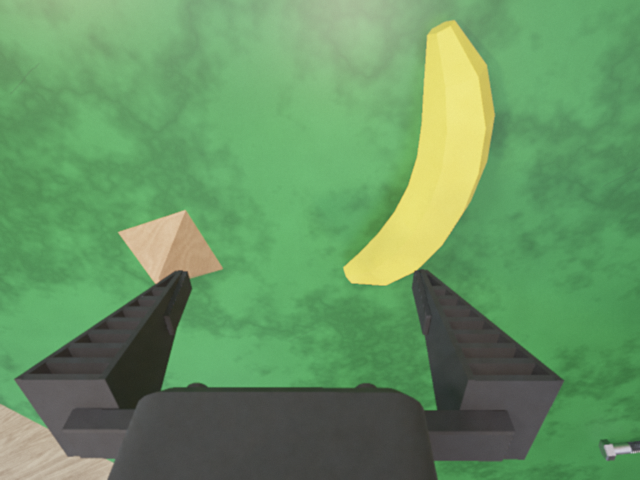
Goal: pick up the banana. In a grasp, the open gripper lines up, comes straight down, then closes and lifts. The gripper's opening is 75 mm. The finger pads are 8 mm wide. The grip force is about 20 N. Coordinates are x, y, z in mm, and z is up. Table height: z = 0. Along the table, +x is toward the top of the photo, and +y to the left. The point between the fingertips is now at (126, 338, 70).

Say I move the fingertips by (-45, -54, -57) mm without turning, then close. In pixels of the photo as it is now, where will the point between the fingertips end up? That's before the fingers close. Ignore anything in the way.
(416, 274)

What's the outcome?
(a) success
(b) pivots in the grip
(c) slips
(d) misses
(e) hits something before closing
c
